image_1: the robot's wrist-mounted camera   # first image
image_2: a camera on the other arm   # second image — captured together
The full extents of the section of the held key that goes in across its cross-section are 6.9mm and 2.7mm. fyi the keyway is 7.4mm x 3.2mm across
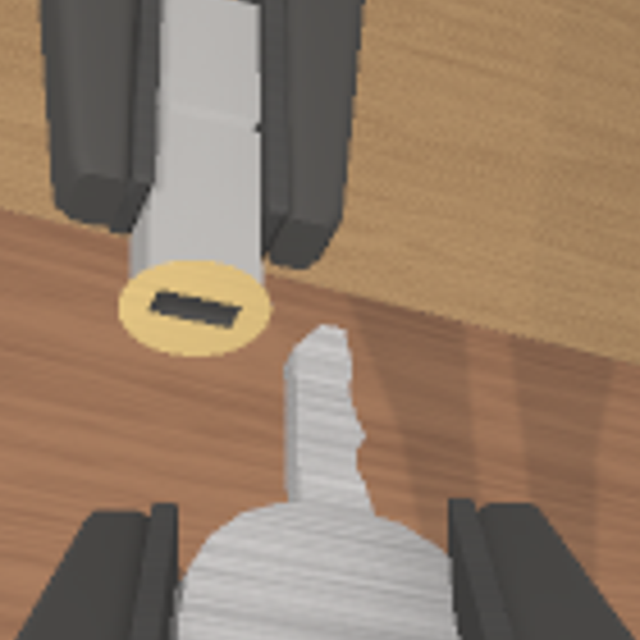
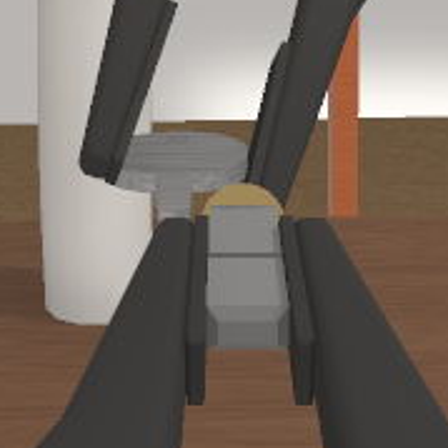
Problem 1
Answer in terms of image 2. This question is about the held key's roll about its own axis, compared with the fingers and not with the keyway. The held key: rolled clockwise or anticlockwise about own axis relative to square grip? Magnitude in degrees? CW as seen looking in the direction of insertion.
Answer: clockwise, 20.4°
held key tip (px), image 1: (327, 336)
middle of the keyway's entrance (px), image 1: (194, 309)
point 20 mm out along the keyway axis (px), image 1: (191, 509)
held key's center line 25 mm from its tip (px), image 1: (336, 589)
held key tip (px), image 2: (166, 221)
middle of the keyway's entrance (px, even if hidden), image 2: (242, 223)
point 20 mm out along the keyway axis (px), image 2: (240, 182)
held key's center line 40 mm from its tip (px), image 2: (177, 148)
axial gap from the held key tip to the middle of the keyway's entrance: 0 mm
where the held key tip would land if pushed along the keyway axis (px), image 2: (166, 221)
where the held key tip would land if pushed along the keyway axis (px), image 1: (326, 334)
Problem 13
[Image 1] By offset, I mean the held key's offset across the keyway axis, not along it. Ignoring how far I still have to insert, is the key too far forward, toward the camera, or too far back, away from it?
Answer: It's too far back.
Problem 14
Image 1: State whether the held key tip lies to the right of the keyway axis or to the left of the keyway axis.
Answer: right
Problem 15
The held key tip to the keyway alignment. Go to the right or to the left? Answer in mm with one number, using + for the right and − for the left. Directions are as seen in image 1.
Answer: -11
